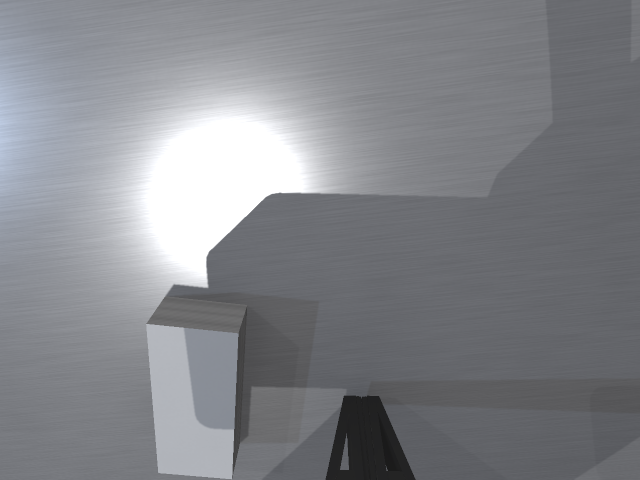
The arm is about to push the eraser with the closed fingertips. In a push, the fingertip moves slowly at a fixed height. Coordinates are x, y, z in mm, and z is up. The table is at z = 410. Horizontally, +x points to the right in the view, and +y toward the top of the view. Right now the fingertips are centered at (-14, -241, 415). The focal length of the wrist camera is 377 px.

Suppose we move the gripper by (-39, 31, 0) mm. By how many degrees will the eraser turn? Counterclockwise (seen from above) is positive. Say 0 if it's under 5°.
23
